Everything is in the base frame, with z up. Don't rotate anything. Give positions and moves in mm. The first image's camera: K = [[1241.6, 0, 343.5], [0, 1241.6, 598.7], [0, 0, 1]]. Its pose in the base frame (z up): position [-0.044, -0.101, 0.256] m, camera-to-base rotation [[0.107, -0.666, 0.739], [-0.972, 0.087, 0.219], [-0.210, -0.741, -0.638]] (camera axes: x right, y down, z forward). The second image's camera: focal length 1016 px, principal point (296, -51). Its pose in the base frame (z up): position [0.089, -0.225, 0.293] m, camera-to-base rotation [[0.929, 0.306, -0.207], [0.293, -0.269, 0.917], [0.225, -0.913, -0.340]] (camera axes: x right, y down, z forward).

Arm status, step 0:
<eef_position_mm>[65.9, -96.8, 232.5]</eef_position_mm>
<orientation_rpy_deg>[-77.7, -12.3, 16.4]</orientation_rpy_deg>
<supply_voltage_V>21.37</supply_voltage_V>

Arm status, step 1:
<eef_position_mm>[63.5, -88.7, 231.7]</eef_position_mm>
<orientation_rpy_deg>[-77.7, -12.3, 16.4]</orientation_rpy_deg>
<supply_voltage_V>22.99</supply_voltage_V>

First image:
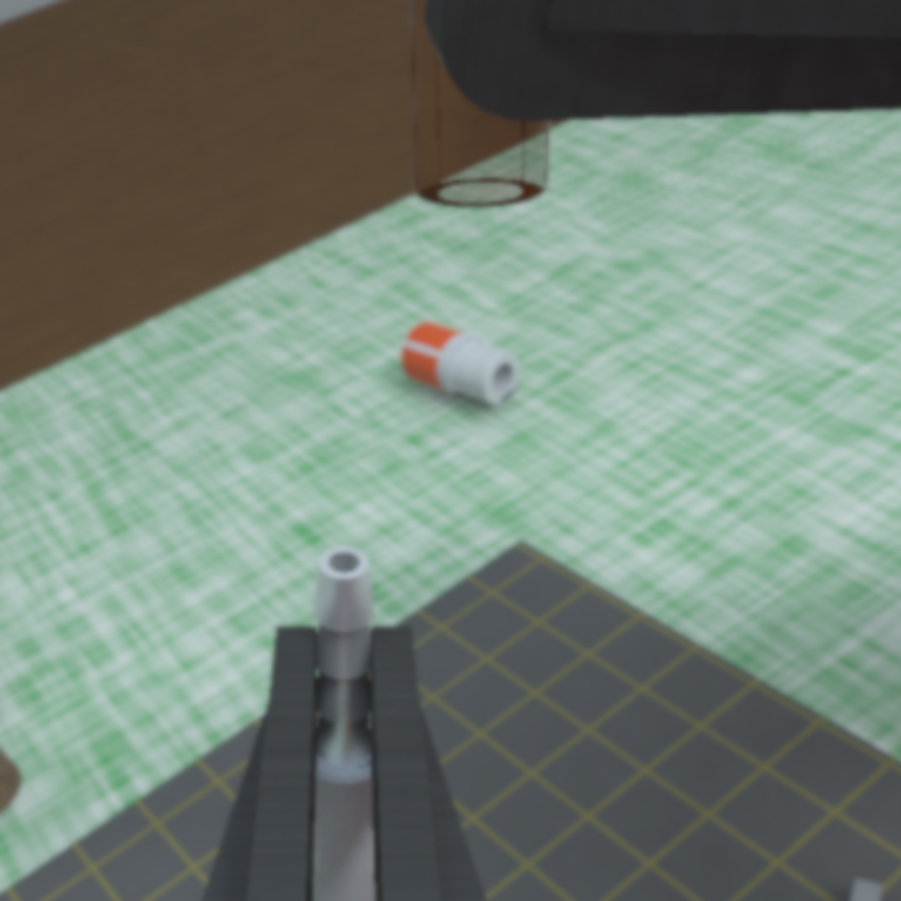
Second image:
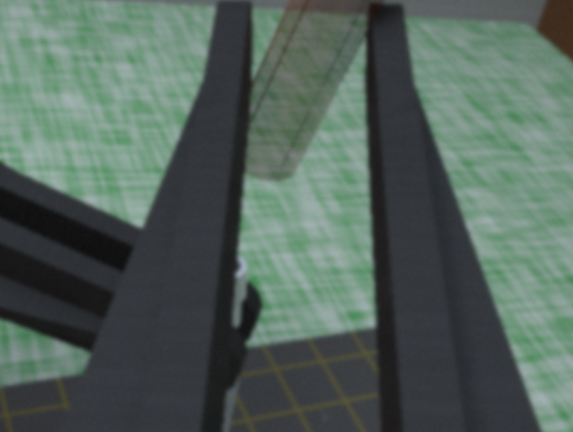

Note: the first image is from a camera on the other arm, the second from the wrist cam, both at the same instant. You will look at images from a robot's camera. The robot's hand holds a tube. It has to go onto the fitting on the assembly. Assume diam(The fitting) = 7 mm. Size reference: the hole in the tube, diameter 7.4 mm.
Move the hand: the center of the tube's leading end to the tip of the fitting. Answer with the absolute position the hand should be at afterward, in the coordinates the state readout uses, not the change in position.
[59.2, -68.9, 195.1]
